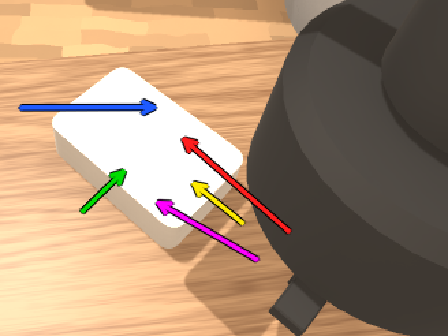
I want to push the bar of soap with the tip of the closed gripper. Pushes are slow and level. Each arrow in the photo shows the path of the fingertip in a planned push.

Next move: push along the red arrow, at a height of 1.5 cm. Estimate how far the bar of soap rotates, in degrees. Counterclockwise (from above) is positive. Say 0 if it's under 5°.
16
